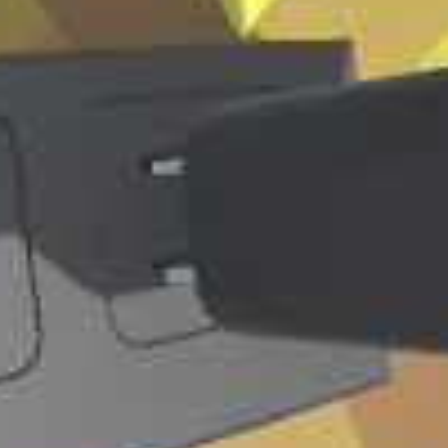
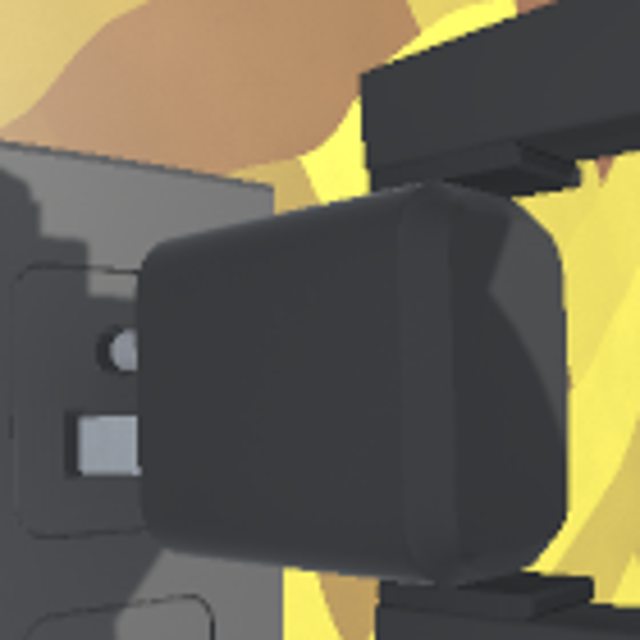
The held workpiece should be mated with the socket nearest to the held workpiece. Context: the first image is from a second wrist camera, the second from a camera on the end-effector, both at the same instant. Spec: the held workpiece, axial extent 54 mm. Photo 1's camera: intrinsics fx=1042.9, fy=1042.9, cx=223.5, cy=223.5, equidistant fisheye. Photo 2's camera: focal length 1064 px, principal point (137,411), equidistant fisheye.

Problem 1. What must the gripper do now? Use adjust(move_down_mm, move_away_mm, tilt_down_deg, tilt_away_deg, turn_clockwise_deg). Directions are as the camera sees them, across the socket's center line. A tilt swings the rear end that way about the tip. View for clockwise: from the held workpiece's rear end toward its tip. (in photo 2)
adjust(0.0, -0.4, 0, 0, 0)
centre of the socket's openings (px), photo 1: (207,210)
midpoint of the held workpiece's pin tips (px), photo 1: (213,213)
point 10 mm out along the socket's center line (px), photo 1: (259,207)
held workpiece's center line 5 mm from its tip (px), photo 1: (238,211)
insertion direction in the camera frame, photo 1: [-0.61, 0.02, 0.79]
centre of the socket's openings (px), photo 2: (117,400)
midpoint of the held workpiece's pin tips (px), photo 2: (125,400)
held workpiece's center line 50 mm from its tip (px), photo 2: (475,384)
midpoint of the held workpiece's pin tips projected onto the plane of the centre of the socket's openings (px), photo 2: (120,400)
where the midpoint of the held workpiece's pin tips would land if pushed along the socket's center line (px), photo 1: (207,213)
